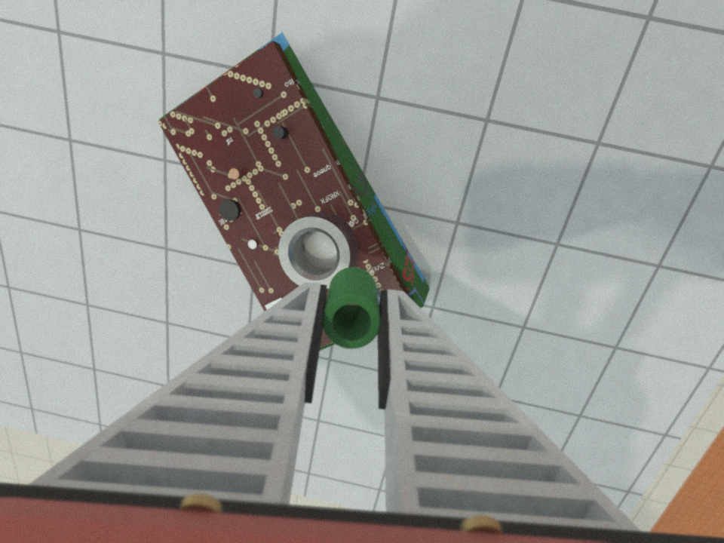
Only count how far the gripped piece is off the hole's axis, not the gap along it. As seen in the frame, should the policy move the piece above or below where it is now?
Above
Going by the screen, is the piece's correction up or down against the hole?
The correction is up on the screen.
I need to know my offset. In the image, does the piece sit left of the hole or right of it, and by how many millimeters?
Right of it, 17.4 mm
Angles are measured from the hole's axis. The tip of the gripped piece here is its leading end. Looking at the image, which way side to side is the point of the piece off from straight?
Left
